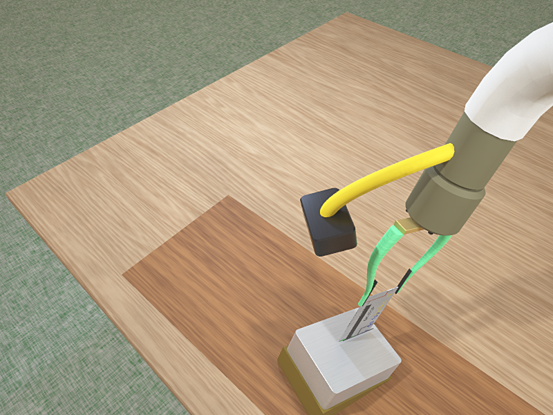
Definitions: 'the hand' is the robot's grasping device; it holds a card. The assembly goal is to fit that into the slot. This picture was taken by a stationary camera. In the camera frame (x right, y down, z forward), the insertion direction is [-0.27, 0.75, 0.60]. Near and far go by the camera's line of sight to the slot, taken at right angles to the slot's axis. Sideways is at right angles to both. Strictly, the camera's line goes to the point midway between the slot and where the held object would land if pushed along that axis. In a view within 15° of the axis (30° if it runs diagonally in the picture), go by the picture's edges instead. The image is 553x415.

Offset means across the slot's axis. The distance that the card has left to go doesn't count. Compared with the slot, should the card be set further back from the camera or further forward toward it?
Further back
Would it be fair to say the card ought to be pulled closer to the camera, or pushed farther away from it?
pushed
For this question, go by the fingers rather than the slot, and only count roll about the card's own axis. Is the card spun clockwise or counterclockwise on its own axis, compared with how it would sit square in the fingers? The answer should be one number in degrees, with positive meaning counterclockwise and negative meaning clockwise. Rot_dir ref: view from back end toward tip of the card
0
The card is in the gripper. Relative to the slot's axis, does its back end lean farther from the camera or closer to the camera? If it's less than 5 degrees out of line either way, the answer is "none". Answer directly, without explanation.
none
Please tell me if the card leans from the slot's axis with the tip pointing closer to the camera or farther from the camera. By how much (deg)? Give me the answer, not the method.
0 degrees
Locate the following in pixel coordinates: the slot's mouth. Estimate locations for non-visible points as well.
(358, 334)
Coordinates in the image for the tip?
(354, 335)
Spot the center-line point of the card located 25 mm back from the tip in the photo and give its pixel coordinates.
(362, 323)
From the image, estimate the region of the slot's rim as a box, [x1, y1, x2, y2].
[342, 328, 373, 341]
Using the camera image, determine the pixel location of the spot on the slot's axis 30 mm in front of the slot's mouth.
(367, 320)
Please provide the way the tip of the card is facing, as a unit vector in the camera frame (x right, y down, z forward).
[-0.27, 0.75, 0.60]
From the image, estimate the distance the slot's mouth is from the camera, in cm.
59.3 cm
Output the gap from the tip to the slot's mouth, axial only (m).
0.0023
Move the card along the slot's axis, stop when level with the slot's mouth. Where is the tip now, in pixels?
(353, 336)
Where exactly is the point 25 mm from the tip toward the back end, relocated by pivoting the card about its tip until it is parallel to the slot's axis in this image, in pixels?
(362, 323)
